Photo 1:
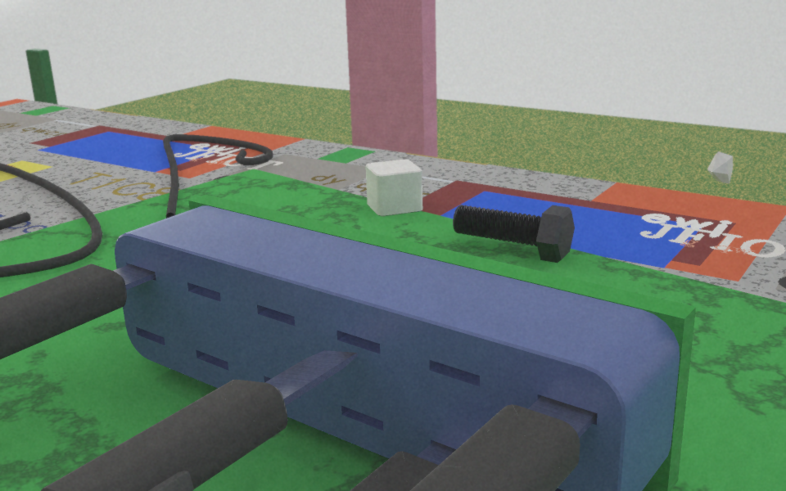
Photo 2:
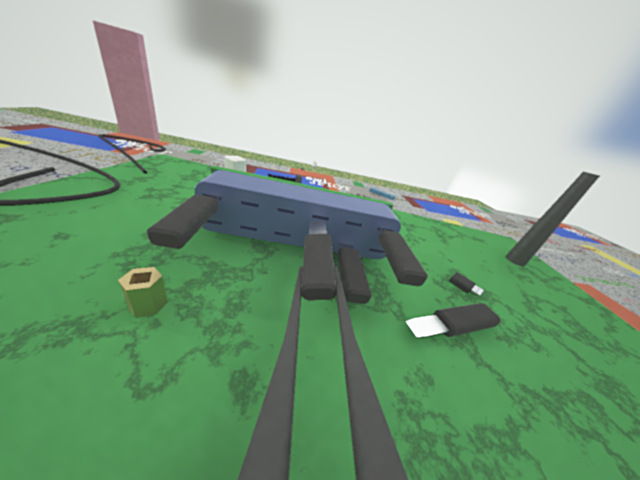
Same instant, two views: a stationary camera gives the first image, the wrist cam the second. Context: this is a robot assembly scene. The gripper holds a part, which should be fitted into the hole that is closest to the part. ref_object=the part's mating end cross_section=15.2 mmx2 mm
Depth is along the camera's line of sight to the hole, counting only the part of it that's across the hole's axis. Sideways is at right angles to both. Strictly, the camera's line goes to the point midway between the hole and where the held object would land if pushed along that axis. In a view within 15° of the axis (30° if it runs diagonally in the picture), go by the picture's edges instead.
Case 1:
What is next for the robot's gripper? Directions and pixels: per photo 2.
Roll the part 13 degrees clockwise, as seen from its rear end. Shift the part 0.3 cm right and 0.1 cm closer to the camera. Then slide it straight in.

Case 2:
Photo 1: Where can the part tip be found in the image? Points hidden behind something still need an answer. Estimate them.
(340, 353)

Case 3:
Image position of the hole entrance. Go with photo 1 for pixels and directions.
(358, 341)

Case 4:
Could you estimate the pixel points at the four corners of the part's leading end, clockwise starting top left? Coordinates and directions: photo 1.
(324, 350), (356, 352), (357, 355), (325, 353)

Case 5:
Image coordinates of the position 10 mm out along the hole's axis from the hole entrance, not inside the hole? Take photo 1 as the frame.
(336, 355)

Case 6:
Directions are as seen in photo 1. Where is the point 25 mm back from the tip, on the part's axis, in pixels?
(283, 388)

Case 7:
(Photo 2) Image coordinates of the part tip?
(317, 221)

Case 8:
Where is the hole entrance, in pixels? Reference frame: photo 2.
(320, 217)

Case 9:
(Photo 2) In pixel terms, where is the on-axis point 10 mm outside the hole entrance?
(320, 222)

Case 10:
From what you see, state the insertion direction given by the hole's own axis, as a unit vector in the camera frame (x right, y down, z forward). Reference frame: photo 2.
[-0.02, -0.53, 0.85]

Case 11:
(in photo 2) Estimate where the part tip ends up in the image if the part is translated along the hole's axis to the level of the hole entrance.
(317, 219)

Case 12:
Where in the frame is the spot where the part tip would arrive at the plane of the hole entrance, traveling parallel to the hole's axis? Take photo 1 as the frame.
(351, 346)
